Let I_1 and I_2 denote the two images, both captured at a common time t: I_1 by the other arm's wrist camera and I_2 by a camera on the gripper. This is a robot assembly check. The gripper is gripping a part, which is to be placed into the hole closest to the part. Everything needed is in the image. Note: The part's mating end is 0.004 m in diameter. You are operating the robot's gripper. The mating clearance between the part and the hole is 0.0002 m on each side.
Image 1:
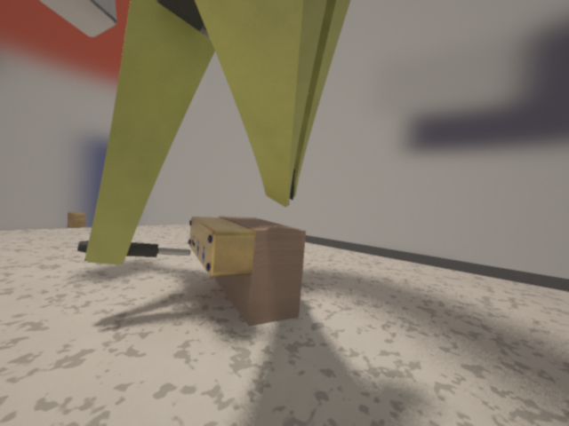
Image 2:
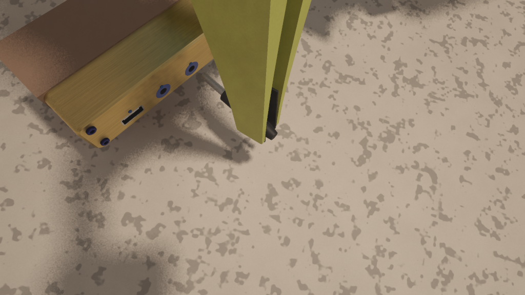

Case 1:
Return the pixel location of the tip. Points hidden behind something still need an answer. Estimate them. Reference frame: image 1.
(190, 252)

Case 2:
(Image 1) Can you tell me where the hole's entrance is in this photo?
(203, 255)

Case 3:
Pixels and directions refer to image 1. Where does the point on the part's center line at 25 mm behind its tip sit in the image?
(143, 249)

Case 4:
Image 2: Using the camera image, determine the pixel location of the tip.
(202, 74)

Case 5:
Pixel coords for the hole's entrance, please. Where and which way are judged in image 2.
(191, 68)

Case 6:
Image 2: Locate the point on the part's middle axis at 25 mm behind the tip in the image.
(234, 102)

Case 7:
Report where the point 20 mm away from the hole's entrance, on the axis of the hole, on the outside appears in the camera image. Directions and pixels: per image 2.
(216, 91)

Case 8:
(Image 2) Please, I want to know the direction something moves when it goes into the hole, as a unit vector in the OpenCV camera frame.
[-0.73, -0.68, 0.13]

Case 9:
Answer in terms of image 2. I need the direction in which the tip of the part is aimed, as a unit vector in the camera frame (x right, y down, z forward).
[-0.73, -0.65, 0.22]

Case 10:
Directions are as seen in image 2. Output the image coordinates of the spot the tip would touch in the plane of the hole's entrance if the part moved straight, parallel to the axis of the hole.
(192, 65)

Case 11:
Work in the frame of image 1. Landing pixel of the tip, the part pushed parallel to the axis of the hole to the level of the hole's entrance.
(204, 252)

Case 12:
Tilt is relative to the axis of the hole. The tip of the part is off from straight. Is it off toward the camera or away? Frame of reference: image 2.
away

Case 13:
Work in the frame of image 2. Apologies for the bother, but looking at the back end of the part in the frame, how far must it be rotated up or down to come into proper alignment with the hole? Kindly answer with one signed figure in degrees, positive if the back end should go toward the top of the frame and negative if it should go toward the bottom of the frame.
-2°

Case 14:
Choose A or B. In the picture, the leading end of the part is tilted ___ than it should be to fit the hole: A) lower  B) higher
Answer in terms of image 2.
A

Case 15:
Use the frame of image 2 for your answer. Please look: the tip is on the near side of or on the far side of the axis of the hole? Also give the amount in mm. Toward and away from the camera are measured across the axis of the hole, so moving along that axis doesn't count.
1.9 mm to the near side

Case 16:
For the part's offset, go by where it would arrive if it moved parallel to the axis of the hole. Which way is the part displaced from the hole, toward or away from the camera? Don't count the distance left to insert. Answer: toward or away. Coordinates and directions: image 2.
toward

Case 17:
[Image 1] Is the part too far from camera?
No

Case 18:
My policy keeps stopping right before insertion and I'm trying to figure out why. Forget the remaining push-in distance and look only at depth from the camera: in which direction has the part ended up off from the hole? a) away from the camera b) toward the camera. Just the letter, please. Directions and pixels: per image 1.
b
